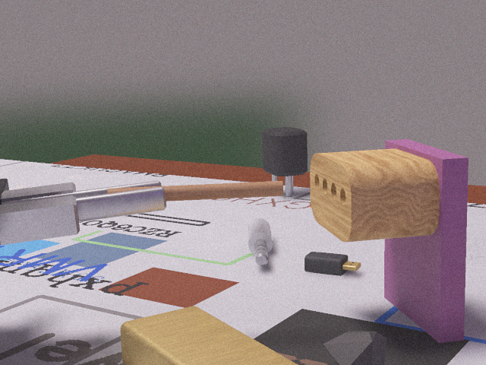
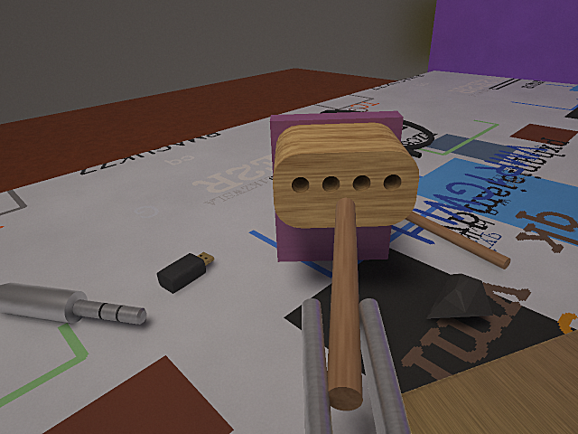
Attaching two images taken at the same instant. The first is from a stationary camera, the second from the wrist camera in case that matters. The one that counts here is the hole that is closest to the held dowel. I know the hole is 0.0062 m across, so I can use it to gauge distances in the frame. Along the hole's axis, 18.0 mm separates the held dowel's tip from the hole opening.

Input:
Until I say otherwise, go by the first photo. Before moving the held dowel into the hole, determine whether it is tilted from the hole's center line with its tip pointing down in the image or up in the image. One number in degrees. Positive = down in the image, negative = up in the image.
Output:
1

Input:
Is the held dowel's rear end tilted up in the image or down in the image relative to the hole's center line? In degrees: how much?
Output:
Up, 1°

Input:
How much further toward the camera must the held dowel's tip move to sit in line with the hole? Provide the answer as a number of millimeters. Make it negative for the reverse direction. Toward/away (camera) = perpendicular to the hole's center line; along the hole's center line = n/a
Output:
-2.8

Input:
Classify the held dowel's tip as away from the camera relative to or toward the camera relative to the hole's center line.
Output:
Toward

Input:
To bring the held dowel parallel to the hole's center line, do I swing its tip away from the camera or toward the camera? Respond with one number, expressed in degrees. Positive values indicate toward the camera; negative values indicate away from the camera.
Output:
-7

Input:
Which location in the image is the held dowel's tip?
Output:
[282, 188]

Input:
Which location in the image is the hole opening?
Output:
[325, 186]

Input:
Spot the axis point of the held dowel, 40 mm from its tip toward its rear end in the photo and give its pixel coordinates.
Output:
[177, 193]

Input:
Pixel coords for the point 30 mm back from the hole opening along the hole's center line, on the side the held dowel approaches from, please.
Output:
[250, 191]

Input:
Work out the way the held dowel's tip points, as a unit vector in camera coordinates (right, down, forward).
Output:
[1.00, -0.04, 0.08]

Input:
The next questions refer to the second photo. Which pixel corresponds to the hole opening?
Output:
[331, 184]

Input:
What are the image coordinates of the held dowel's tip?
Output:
[345, 206]

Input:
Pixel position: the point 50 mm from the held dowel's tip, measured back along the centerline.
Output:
[344, 325]

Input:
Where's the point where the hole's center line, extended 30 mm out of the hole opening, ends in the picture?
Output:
[340, 229]

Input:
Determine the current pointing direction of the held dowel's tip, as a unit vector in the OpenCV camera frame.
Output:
[0.13, -0.49, 0.86]

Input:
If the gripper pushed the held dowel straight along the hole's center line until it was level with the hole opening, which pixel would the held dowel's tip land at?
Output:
[339, 182]

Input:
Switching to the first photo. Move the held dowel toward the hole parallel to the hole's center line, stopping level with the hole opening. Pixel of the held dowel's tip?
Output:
[327, 185]
